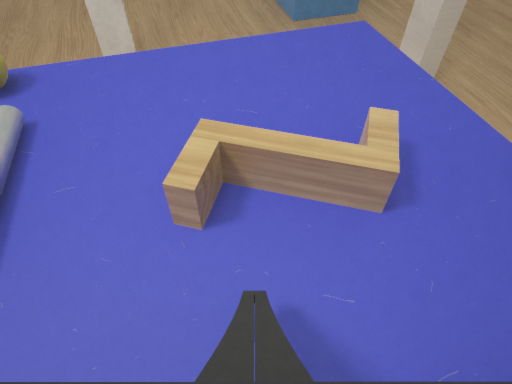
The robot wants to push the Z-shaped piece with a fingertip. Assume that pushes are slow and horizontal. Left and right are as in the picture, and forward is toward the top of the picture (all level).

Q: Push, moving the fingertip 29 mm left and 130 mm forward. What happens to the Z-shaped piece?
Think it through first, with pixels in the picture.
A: The push goes from (254, 296) to (211, 108).
In the picture, it goes mostly up.
The center of mass is at (290, 165). Projected to the push's height, it's at (291, 158).
The push's line passes left of the center of mass.
Pushing up, left of the center of mass, turns it clockwise.
Answer: It slides, and turns clockwise by about 35° (seen from above).

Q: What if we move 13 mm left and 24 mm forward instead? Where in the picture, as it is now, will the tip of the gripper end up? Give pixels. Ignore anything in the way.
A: (226, 247)

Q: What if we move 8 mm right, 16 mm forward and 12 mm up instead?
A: (273, 246)

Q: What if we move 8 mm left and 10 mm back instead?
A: (235, 320)

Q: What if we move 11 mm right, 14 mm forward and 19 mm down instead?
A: (277, 285)
